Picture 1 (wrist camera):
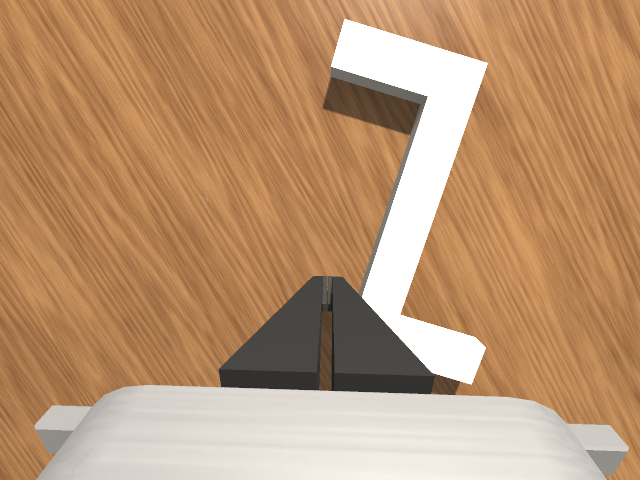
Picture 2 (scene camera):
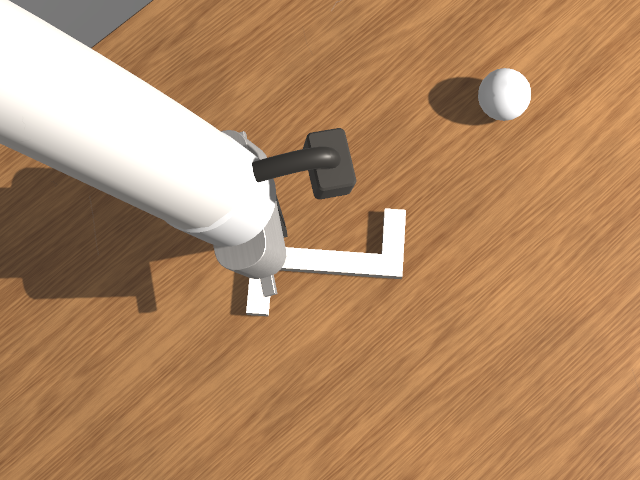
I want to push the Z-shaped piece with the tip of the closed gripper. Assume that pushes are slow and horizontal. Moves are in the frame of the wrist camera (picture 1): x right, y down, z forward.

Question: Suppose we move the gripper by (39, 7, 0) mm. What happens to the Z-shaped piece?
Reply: It slides, and turns counterclockwise by about 20° (seen from above).

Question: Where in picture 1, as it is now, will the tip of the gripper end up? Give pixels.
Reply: (419, 295)

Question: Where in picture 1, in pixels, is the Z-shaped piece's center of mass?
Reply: (409, 213)

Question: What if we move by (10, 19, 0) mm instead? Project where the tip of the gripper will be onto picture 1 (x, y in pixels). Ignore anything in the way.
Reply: (350, 324)
